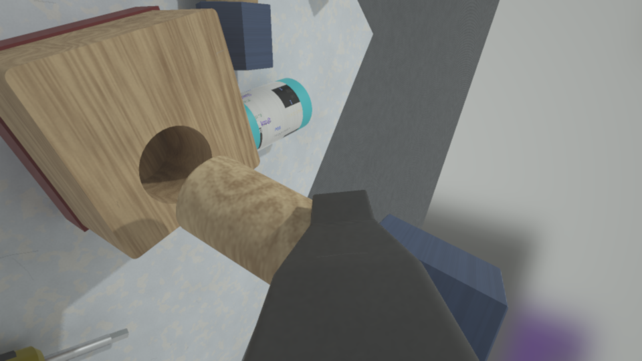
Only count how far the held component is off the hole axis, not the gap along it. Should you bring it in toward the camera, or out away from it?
Out away from it

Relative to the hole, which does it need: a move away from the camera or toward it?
away

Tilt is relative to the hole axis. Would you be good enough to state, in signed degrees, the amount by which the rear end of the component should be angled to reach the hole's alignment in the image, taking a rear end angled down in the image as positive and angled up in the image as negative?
-7.2°

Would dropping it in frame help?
No

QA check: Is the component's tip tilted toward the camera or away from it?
The tip is tilted 13.8° toward the camera.
